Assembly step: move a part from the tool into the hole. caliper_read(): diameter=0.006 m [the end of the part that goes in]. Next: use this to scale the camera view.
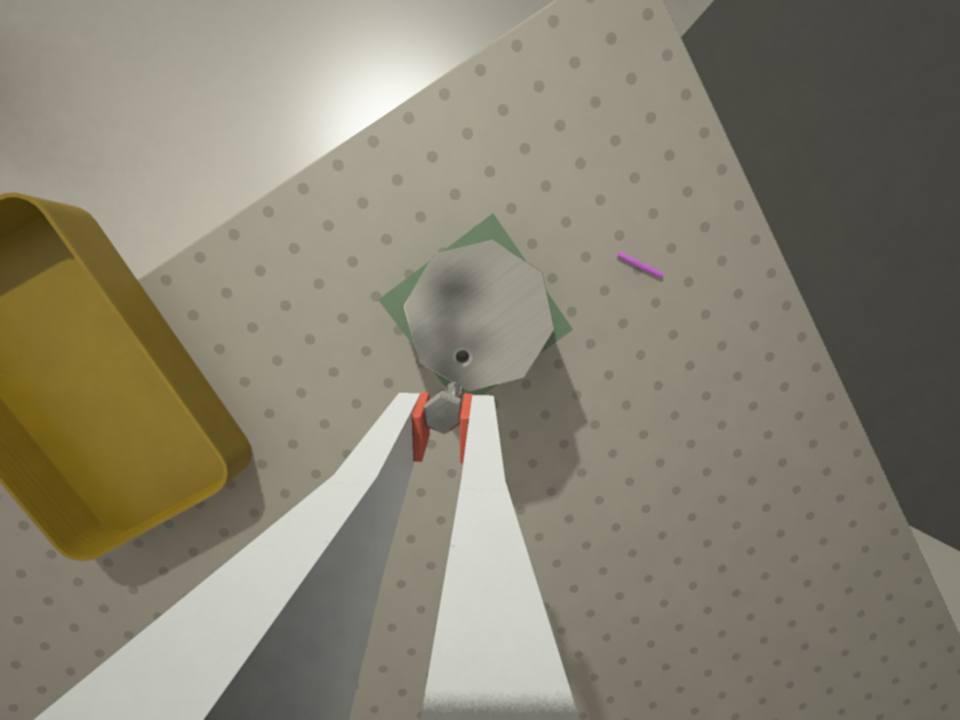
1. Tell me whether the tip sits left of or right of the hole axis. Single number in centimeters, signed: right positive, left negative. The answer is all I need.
-0.42

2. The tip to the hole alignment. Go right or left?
right

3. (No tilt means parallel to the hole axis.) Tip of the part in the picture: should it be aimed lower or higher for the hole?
higher

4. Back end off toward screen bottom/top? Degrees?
Toward screen top, 4°

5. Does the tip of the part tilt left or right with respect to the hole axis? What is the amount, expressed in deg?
right, 5 deg

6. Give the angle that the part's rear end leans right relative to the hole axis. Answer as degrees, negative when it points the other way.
-5
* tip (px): (454, 390)
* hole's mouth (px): (462, 357)
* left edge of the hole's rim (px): (455, 357)
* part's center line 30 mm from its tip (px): (445, 408)
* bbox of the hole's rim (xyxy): [455, 350, 469, 363]
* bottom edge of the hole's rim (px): (462, 363)
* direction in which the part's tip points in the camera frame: [0.02, -0.09, 1.00]
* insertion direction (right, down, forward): [-0.06, -0.16, 0.98]

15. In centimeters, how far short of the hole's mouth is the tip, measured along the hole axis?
Unclear when looking along the axis: roughly 6.70 to 8.90 cm. A side view would help.
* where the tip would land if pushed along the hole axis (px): (454, 357)
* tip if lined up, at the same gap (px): (466, 389)
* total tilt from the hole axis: 6 deg
